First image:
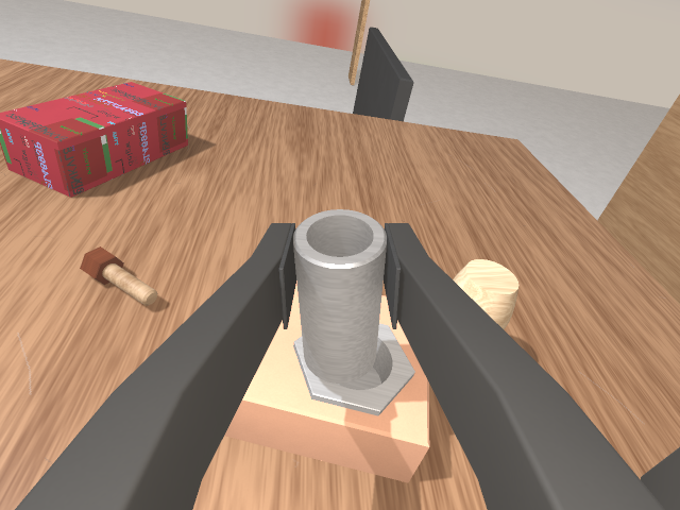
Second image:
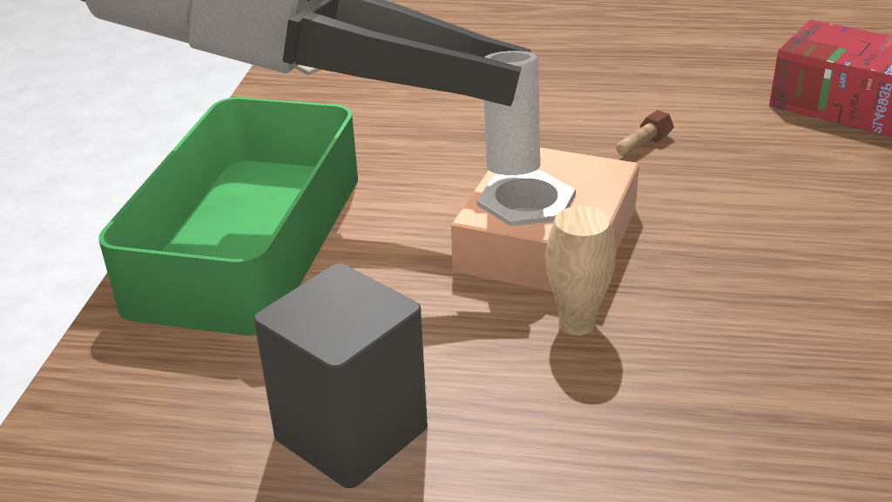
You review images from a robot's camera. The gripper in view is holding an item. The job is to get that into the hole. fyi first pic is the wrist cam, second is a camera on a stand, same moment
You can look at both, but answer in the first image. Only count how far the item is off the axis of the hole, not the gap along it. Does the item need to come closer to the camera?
No.
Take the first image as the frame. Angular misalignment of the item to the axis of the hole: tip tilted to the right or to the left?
Right
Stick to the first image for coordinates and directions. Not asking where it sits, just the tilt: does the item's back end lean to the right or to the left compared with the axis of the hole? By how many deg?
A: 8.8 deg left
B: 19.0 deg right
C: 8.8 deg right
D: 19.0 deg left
A
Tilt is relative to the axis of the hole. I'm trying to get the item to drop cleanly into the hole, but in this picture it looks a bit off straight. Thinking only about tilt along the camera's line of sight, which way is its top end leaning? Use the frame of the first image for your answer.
Toward the camera
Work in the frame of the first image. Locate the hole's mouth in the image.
(354,356)
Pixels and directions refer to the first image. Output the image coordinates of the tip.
(340,351)
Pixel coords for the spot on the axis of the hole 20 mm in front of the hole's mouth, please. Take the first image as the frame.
(363,327)
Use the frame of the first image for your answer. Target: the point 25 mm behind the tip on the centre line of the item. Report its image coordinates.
(340,313)
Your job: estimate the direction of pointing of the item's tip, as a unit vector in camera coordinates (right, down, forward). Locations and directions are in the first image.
[0.00, 0.76, 0.66]
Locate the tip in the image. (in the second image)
(513,165)
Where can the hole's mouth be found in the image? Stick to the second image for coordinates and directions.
(526,194)
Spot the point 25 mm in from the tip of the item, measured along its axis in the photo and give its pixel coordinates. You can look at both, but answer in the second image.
(512,125)
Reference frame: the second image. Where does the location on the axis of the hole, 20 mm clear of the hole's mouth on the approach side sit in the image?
(527,164)
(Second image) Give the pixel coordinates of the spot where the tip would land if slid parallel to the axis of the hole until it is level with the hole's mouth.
(513,184)
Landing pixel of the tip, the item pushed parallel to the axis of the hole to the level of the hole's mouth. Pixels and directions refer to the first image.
(335,370)
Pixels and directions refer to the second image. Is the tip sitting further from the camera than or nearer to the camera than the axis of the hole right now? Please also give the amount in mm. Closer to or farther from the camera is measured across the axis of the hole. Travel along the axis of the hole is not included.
Further, 11 mm
